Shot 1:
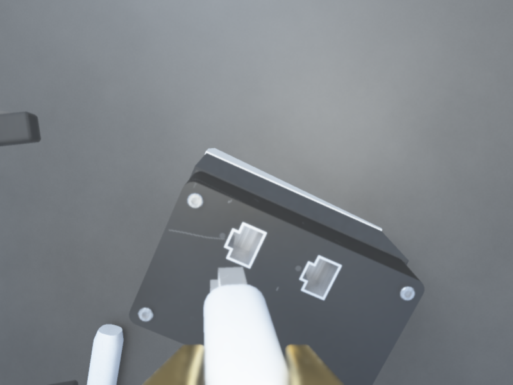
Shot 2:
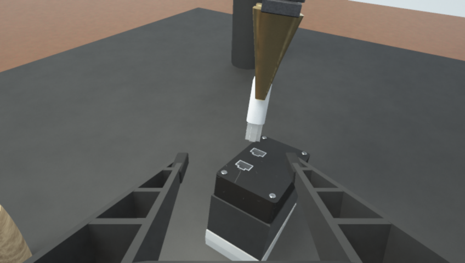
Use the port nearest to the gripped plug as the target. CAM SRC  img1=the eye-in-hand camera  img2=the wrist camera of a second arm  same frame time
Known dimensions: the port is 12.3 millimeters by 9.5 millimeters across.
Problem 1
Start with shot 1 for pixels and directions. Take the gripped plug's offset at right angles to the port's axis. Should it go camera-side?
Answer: Yes.
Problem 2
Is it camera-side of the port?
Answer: No.
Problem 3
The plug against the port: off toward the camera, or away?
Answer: away
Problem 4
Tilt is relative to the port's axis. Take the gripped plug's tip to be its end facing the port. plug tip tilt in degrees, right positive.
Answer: -7
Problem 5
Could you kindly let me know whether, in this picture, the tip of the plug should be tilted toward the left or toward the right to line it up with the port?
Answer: The tip should be tilted toward the right.
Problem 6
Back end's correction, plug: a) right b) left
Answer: b
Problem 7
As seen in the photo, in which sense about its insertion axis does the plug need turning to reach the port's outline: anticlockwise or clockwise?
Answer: clockwise
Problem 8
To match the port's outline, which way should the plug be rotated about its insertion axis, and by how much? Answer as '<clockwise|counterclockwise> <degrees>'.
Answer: clockwise 24
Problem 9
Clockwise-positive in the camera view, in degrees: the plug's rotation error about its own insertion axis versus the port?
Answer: -24°
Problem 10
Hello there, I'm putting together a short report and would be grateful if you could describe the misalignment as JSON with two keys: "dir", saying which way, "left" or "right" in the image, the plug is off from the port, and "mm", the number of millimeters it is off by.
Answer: {"dir": "left", "mm": 3}
